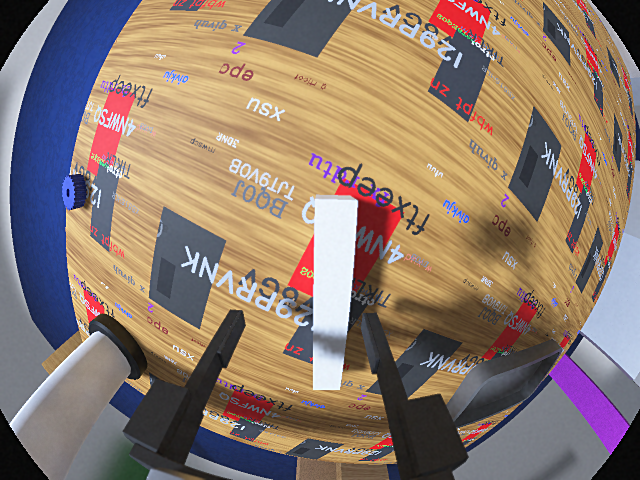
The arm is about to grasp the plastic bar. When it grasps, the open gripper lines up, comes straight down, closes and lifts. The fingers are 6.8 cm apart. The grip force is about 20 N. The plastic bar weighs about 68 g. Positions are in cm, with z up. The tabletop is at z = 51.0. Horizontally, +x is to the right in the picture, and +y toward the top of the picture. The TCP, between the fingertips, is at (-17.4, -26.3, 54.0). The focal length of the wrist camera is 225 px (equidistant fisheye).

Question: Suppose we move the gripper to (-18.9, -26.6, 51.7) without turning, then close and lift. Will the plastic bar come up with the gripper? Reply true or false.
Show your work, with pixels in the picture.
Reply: Open fingertips: (234, 301) and (333, 304)
Their height above the table: 0.7 cm
Way in: a finger hits the plastic bar at (338, 328).
Answer: false
